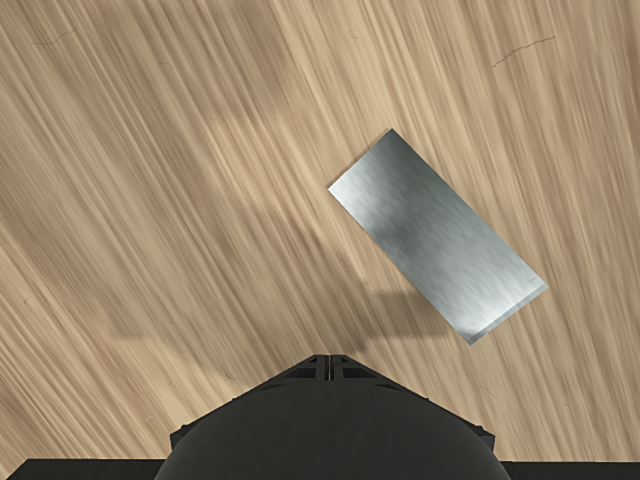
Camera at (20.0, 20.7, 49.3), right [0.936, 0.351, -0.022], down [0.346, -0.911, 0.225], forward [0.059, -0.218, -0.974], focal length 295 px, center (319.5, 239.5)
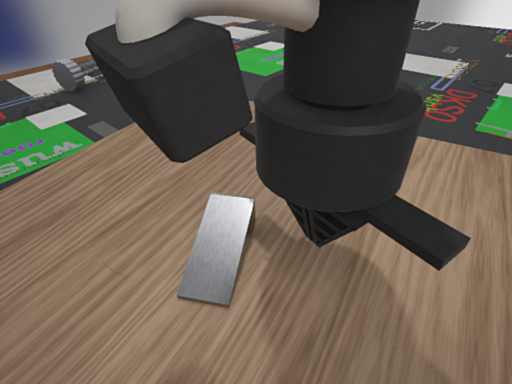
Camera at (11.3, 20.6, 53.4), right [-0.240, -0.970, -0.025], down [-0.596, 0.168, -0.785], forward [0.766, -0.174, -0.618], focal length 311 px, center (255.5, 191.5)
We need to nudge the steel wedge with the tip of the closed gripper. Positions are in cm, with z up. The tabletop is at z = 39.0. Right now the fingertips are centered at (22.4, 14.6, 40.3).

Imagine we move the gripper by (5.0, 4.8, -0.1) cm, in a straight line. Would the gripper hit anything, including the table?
Yes

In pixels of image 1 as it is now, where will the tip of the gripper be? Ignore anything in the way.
(525, 288)

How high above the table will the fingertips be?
1.2 cm

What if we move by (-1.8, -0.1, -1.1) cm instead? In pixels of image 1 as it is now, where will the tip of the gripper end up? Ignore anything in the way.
(284, 332)
